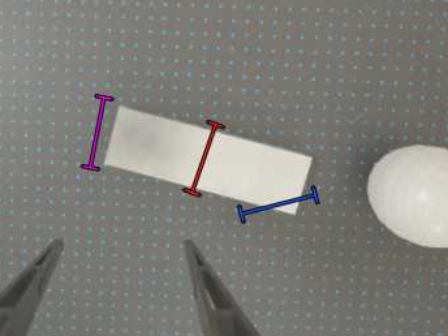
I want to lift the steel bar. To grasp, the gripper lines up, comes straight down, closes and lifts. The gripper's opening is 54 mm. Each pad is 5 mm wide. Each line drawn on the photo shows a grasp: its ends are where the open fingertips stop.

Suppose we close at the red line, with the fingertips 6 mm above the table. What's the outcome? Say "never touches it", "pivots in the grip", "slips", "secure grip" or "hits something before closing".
secure grip
